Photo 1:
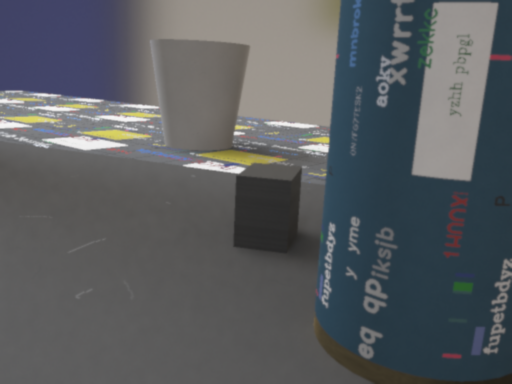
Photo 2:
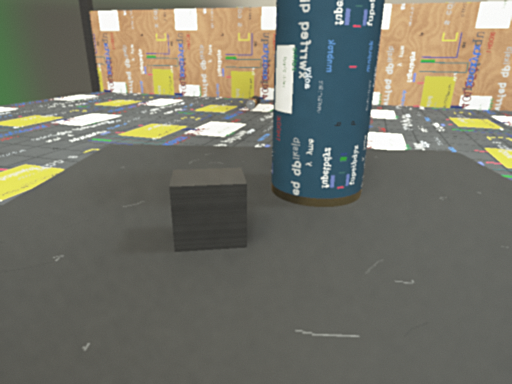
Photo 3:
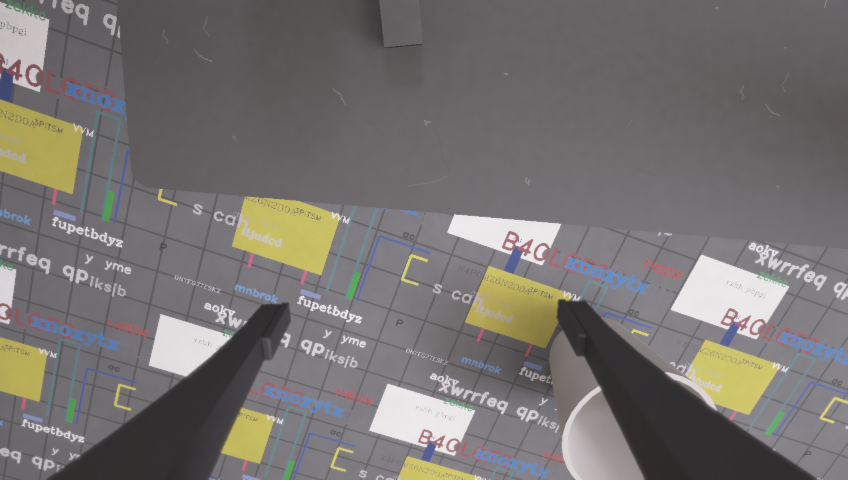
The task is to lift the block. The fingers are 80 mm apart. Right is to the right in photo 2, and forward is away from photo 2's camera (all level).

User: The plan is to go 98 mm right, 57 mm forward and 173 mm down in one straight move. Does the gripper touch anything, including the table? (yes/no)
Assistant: yes
